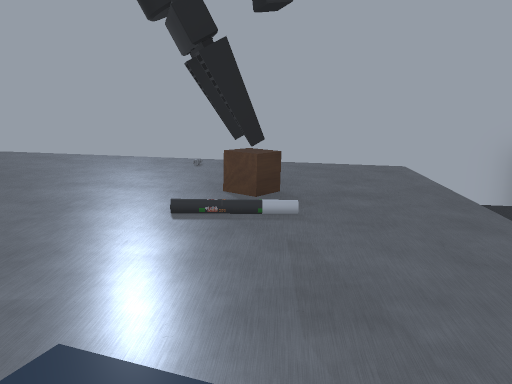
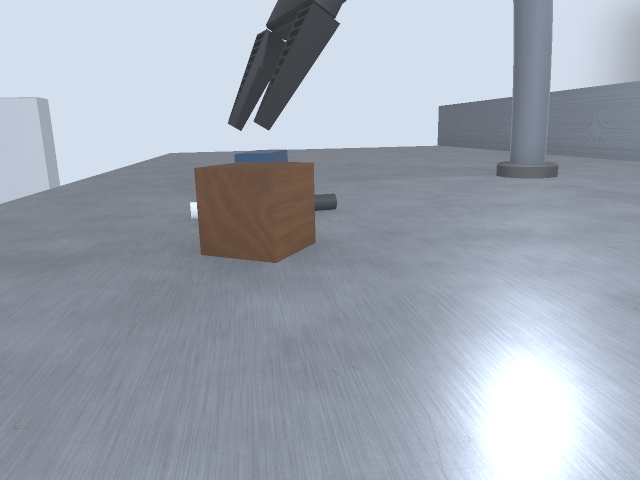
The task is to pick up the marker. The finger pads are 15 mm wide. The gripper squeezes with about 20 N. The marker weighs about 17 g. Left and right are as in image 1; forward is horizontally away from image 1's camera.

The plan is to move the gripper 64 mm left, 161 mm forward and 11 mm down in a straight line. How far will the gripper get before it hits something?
All the way
